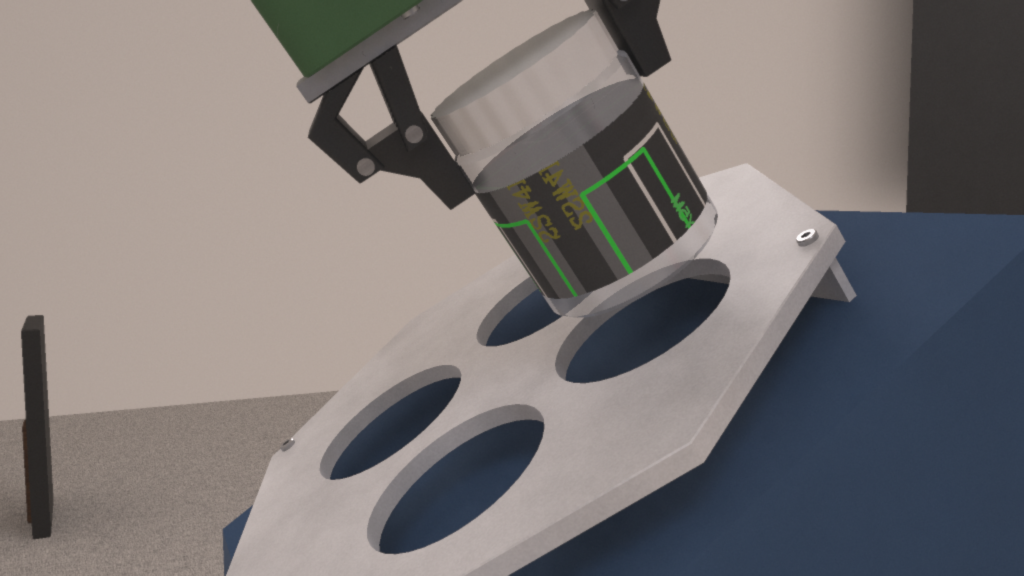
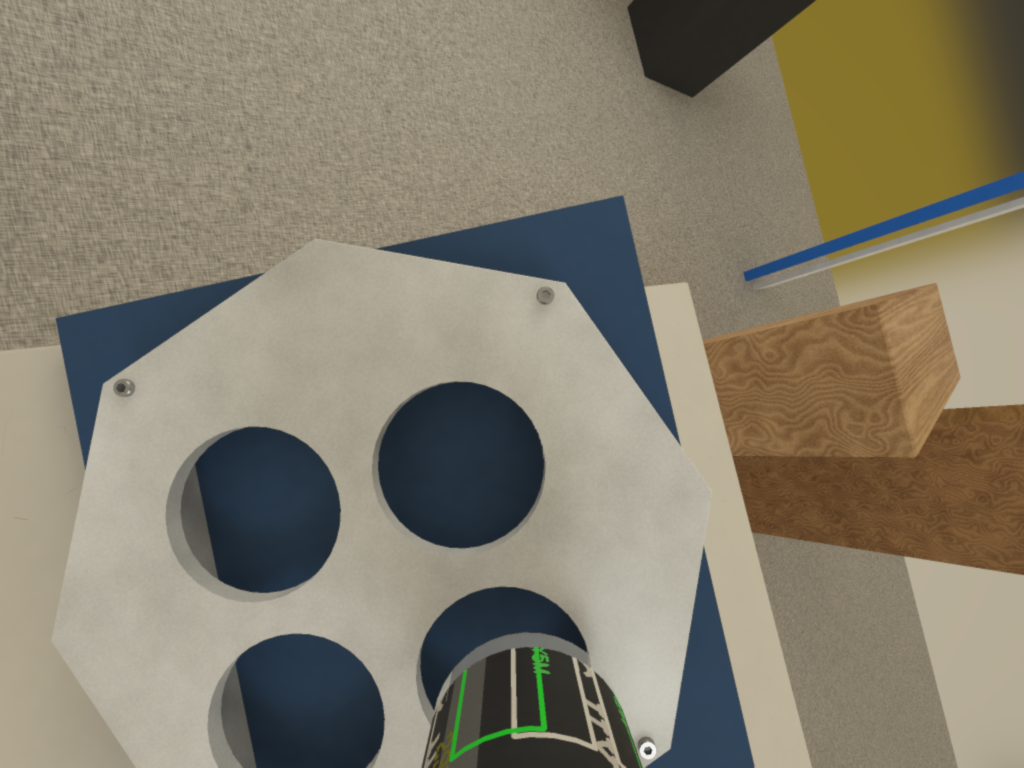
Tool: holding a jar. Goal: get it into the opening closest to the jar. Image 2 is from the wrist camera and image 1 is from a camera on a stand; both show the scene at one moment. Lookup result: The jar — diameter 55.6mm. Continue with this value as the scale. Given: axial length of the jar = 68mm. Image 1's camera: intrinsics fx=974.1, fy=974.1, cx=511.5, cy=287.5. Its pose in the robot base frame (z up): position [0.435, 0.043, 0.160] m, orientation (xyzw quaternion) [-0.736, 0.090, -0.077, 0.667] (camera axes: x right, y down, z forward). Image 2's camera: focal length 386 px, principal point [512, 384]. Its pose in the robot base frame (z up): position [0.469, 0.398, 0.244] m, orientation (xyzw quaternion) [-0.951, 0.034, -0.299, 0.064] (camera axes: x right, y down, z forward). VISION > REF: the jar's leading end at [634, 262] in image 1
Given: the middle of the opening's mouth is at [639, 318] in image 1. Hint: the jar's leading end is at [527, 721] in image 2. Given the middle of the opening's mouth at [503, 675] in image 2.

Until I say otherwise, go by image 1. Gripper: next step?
Move the jar 7.5 mm left. Then push it straight in.
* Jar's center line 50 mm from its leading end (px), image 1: [545, 118]
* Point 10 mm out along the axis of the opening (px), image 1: [623, 291]
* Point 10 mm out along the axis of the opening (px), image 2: [503, 698]
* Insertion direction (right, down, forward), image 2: [-0.01, 0.02, 1.00]
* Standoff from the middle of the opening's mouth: 16.2 mm
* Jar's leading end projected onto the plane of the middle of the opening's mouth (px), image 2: [525, 681]
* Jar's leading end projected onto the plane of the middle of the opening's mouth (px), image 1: [662, 305]
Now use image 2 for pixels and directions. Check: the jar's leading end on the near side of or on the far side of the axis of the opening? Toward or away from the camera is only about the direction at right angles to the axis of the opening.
Far side
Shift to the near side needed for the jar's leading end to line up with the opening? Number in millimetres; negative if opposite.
2.1
